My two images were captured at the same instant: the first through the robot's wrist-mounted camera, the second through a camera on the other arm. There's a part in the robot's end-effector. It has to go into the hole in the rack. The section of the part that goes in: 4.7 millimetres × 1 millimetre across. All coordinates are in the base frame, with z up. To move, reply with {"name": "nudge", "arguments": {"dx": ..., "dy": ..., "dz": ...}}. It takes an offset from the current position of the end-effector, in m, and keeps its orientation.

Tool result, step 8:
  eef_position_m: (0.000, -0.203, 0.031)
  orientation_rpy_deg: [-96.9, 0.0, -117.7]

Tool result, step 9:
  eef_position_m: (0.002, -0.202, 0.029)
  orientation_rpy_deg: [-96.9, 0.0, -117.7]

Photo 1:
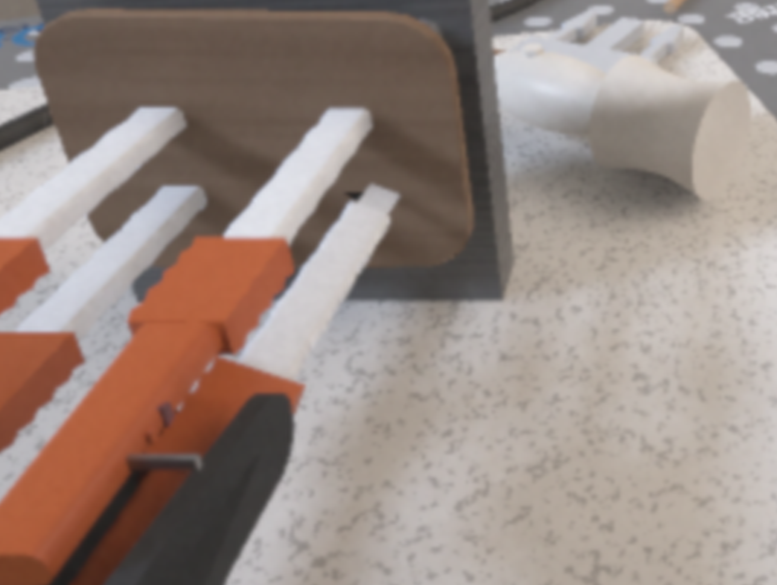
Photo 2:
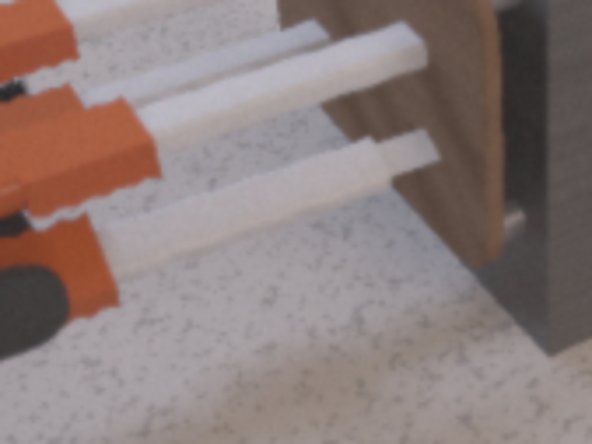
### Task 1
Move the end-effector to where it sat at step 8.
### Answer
{"name": "nudge", "arguments": {"dx": -0.002, "dy": -0.001, "dz": 0.002}}
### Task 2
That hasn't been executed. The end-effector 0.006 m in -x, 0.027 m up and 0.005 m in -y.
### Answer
{"name": "nudge", "arguments": {"dx": -0.006, "dy": -0.005, "dz": 0.027}}
